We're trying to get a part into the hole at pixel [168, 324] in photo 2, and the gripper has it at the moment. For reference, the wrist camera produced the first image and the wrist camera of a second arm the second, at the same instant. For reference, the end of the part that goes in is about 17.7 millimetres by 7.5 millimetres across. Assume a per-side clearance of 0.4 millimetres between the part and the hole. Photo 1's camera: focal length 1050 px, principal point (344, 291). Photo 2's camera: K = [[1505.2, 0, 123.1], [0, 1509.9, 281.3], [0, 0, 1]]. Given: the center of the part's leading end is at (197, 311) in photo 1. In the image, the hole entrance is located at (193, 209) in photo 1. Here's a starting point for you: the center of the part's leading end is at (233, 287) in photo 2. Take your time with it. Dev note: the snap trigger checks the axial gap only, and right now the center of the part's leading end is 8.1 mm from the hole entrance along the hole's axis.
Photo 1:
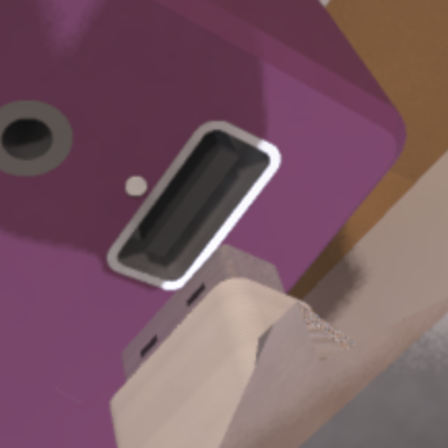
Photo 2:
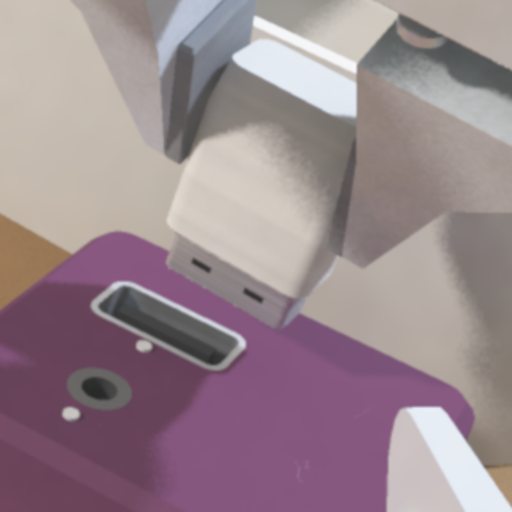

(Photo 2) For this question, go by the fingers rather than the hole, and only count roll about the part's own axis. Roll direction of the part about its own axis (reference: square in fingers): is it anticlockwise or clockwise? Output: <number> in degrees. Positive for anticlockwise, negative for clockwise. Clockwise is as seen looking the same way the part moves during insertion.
1
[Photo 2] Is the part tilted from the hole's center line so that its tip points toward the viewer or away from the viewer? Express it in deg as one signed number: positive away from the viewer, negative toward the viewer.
1
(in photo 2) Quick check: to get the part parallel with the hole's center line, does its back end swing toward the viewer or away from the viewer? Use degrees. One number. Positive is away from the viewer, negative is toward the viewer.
1
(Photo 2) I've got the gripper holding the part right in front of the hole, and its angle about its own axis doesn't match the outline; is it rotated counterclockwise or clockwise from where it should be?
It's rotated 2° clockwise from where it should be.
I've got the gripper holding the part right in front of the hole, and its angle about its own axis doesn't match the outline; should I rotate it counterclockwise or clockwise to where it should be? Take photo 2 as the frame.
Rotate it 2° counterclockwise.
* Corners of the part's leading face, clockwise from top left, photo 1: (220, 240), (279, 266), (176, 375), (116, 356)
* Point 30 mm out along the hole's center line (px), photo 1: (276, 421)
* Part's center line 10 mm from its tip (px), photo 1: (217, 385)
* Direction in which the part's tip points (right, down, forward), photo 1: [-0.29, -0.69, 0.66]
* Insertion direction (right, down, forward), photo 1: [-0.33, -0.64, 0.69]
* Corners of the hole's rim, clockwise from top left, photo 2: (93, 308), (123, 283), (242, 341), (215, 368)
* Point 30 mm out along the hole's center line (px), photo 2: (221, 126)
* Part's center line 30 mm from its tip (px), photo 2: (310, 88)
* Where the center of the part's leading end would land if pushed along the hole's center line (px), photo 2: (218, 337)
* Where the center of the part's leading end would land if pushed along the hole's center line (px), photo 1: (179, 261)
